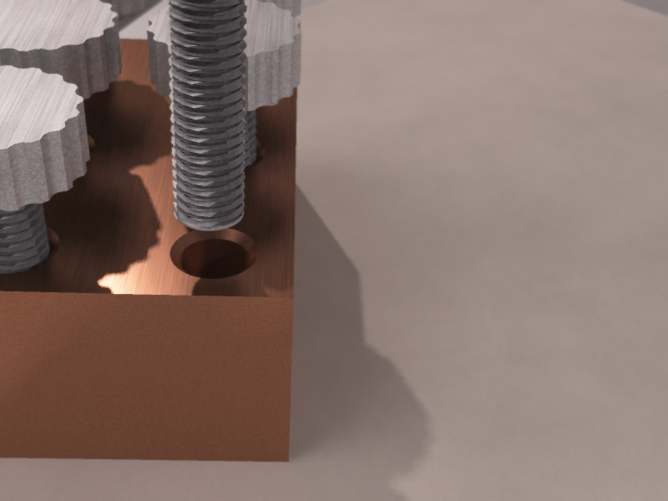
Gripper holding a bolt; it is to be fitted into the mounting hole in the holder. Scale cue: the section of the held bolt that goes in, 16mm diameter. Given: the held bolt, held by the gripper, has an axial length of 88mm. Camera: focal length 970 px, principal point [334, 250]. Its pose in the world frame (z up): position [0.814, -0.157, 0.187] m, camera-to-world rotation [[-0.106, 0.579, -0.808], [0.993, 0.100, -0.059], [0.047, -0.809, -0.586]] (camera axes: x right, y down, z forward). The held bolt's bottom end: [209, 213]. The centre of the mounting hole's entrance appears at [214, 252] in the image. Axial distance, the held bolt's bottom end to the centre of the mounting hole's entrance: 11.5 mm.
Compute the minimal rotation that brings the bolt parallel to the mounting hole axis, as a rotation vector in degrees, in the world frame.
[1, 3, 0]
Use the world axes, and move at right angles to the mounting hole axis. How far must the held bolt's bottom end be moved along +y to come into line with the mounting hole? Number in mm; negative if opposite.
0.6
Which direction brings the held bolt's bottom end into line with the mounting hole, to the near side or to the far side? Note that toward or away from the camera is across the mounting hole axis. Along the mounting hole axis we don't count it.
far side
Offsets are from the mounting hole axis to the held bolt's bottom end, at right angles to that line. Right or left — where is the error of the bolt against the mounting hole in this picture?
Left
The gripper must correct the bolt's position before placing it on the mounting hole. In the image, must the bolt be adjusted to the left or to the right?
To the right
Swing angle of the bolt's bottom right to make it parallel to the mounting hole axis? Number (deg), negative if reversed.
1
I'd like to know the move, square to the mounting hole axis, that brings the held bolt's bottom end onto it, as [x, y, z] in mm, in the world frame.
[-1.3, 0.6, 0.0]
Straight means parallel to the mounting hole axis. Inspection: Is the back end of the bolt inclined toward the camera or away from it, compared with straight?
The back end is inclined 3° away from the camera.
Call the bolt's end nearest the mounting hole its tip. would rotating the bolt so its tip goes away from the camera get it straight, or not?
yes
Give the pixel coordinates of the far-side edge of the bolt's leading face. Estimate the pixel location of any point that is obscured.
[208, 197]
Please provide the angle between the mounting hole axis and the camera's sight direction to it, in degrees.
54
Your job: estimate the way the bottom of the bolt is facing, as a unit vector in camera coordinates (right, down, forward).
[-0.06, 0.83, 0.55]
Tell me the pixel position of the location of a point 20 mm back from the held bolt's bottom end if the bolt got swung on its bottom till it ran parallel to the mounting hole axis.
[206, 135]
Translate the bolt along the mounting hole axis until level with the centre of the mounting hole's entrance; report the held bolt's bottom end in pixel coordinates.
[210, 255]
